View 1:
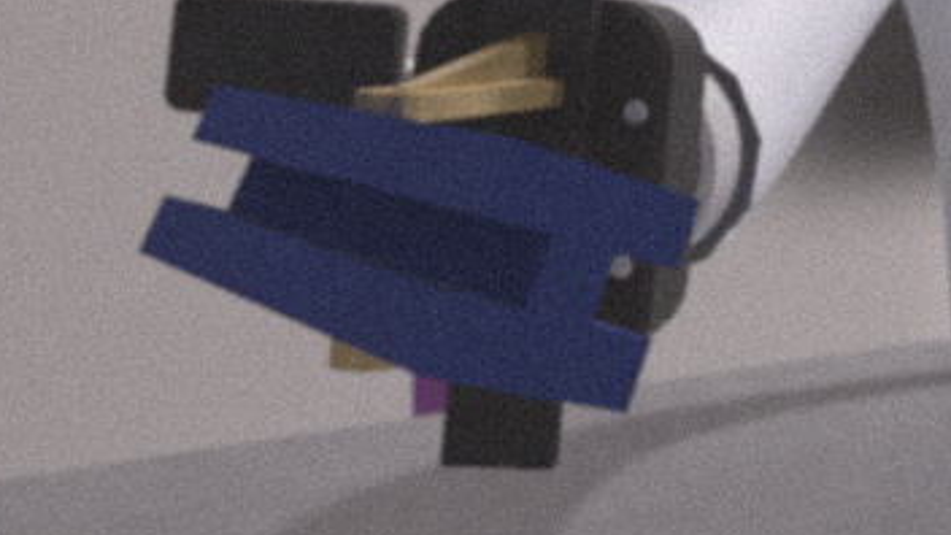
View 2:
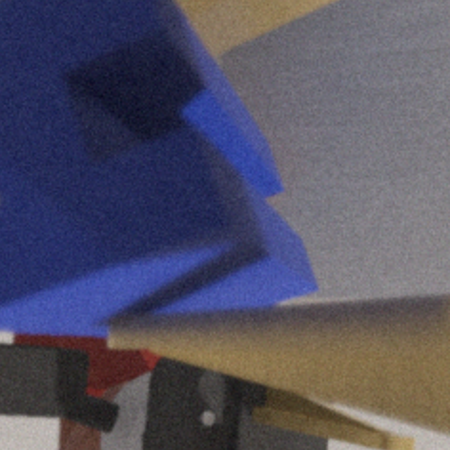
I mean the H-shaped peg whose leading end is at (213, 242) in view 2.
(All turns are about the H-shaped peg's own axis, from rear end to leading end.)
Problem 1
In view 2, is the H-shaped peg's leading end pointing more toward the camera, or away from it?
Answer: Away
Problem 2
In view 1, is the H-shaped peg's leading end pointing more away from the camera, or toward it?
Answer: Toward
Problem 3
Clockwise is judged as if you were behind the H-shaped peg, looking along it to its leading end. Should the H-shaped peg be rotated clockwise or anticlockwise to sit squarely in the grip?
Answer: Clockwise
